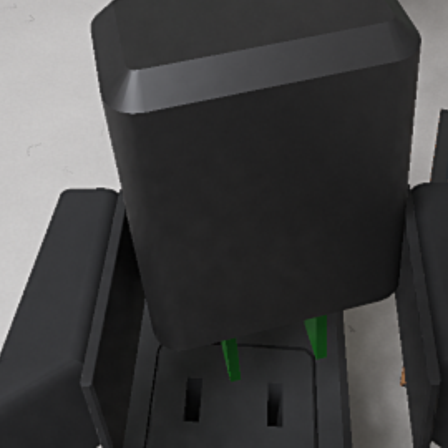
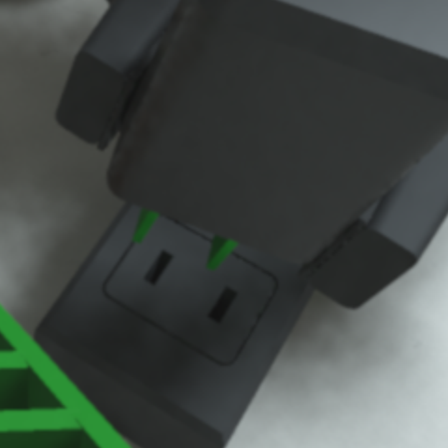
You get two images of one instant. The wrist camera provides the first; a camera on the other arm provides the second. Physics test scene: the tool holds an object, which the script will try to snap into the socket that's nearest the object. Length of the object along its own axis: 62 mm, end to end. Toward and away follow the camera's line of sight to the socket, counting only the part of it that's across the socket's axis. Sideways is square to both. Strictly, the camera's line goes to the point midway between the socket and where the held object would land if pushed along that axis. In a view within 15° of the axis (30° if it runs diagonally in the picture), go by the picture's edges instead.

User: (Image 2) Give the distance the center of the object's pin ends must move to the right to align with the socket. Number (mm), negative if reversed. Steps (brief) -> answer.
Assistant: Tip at (176, 240), socket at (190, 285)
Gap along the axis ≈ 12.5 mm
Pushed straight in, it lands at (163, 274)
Its miss has a component of 29.5 px to the left
Scale that way ≈ 5.82 px/mm
Offset = 29.5 / 5.82 = 5.1 mm
So: +5.1

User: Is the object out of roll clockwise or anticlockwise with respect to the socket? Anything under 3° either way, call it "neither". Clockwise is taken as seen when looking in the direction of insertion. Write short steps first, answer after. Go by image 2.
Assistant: Across its tip, its midline runs from (135, 225) to (217, 255)
Matched to the socket, that would run from (140, 217) to (213, 264)
So it's rolled about 15° anticlockwise
So: Anticlockwise

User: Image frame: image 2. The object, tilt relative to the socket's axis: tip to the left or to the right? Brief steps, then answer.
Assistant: Tip at (176, 240)
50 mm back along its center line: (312, 53)
If it were straight, that would be at (257, 38)
The difference has a component of 56.0 px to the right
At about 8.84 px/mm, that's 56.0 / 8.84 = 6.3 mm
Its upper end leans asin(6.3 / 50) = 7° that way, so its tip points to the left
So: Left

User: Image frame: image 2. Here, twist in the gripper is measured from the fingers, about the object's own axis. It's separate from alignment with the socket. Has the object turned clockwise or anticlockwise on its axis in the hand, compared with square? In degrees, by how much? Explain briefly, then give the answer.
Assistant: Across its tip, its midline runs from (135, 225) to (217, 255)
Square in the fingers, that would run from (140, 217) to (213, 264)
So it's rolled about 15° anticlockwise
So: Anticlockwise, 15°
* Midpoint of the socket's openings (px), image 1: (234, 401)
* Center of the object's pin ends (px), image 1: (273, 351)
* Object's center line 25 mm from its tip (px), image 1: (266, 242)
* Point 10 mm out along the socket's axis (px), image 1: (238, 364)
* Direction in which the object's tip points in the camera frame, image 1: [0.04, 0.78, 0.62]
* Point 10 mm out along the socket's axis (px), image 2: (202, 259)
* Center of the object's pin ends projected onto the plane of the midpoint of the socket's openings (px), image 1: (266, 399)
